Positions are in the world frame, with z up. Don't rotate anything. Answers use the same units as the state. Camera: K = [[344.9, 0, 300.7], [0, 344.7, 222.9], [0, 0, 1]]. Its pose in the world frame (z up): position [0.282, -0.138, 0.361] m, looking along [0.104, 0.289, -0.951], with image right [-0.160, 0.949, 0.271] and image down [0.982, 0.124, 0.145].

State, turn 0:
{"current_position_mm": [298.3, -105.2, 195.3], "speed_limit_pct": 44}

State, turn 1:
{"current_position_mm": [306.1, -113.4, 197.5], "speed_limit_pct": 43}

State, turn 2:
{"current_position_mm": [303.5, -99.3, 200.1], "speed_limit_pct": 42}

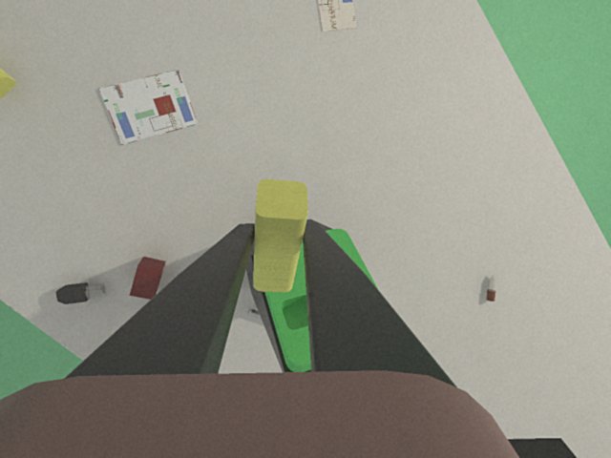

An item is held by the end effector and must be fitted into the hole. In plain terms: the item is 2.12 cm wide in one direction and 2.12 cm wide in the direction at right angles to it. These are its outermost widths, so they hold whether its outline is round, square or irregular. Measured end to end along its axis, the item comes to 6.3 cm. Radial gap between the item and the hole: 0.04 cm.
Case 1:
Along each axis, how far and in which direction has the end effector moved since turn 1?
[-2.6, 14.1, 2.6]
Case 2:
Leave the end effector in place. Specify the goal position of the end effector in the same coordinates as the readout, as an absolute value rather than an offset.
[303.5, -99.3, 200.1]
